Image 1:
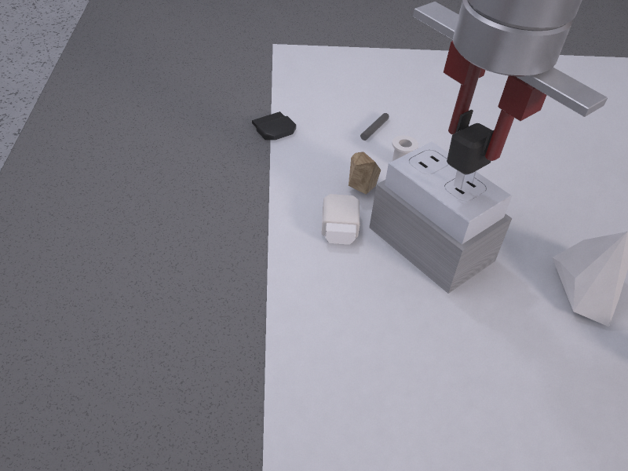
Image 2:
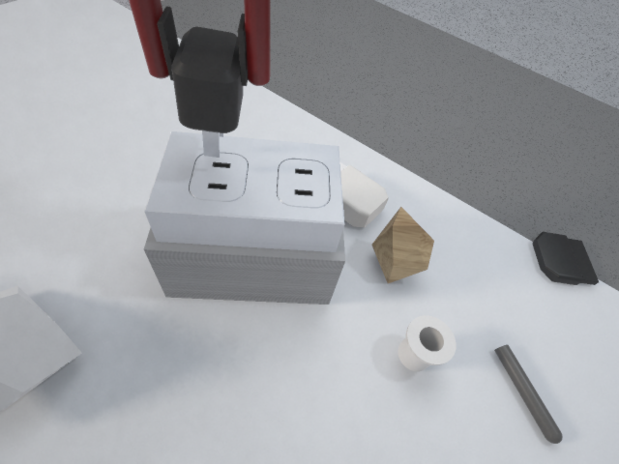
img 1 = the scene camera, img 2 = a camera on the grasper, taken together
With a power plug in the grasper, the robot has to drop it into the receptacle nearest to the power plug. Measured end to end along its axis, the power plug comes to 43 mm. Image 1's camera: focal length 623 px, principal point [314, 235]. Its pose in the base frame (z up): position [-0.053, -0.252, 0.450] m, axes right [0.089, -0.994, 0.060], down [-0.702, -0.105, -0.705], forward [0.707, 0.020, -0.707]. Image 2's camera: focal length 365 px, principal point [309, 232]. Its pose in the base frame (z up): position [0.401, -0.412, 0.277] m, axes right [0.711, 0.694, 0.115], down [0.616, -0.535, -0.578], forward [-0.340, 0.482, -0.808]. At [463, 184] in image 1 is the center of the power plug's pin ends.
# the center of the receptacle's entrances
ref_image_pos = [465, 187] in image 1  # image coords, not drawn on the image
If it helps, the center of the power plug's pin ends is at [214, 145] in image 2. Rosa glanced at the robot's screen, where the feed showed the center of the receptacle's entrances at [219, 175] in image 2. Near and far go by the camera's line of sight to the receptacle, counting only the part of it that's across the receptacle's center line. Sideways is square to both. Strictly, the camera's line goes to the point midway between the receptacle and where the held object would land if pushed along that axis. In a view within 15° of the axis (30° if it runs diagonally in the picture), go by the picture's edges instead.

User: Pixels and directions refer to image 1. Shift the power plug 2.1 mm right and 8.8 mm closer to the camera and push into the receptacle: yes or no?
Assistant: No. That move goes the wrong way. Swing the power plug's tail end 2.6° right and 2.6° closer to the camera, pivoting on its bottom. Shift the power plug 2.1 mm right and 8.8 mm farther from the camera. Then push it straight in.
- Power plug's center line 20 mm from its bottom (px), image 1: [468, 161]
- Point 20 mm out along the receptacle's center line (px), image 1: [472, 166]
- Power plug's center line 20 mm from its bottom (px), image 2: [212, 106]
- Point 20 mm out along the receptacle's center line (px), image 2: [215, 139]
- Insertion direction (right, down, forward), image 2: [-0.12, 0.58, 0.81]
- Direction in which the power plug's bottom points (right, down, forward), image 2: [-0.18, 0.56, 0.81]
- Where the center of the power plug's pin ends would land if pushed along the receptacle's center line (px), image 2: [216, 160]
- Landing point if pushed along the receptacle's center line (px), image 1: [460, 193]
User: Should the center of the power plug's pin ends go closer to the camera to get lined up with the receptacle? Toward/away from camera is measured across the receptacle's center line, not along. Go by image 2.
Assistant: Yes
